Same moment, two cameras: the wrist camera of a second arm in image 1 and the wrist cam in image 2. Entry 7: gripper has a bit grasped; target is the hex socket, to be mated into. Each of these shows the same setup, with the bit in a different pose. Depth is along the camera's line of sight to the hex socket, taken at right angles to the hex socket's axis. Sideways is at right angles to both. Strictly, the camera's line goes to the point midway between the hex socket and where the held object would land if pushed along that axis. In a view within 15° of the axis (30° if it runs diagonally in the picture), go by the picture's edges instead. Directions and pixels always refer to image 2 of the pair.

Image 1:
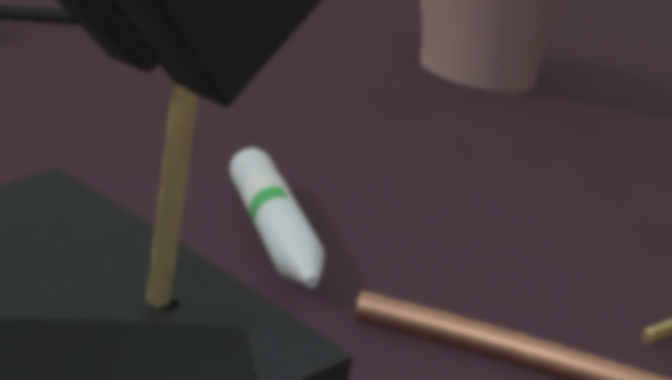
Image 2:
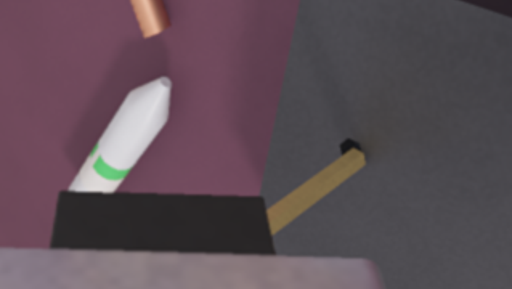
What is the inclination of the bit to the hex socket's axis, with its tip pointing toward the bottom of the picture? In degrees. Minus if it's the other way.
4
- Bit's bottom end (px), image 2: (355, 159)

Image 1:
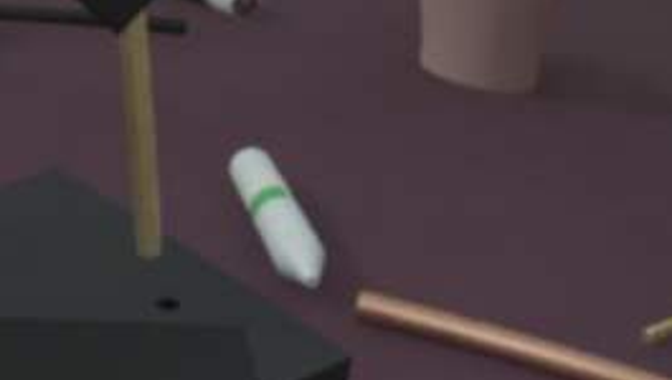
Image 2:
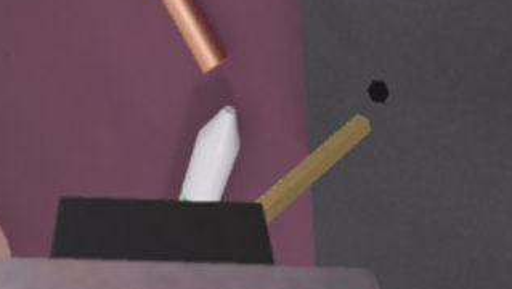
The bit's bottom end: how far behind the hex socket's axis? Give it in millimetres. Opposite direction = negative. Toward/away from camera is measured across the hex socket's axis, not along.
-1.5
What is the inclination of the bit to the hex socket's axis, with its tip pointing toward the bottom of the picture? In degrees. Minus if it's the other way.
-3
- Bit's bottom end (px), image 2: (360, 125)
